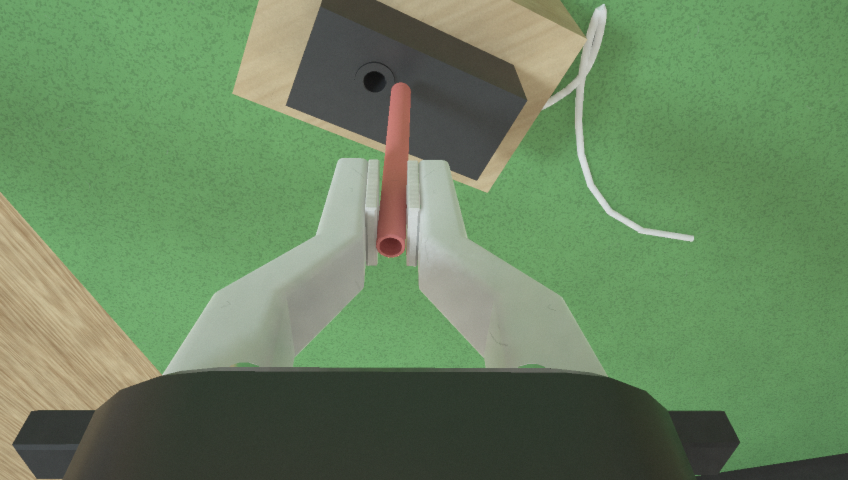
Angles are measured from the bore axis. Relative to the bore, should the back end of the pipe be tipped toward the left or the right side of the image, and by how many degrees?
Toward the right side, 2 degrees
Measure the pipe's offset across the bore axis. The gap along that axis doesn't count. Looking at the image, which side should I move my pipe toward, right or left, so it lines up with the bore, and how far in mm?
Left, 8 mm
